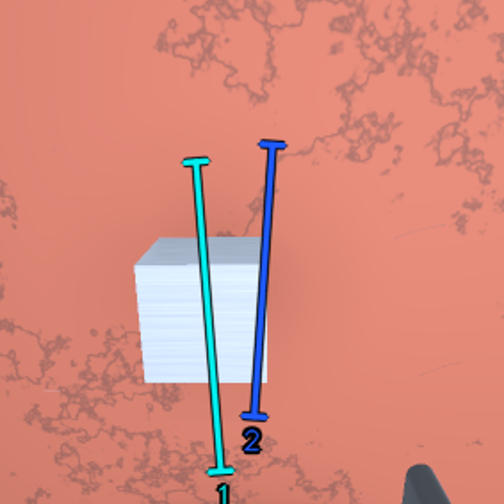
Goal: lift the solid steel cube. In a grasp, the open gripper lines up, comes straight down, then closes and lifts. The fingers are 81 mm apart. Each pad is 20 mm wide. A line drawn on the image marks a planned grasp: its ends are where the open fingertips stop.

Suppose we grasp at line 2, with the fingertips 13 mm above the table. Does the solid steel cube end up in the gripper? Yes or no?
Yes
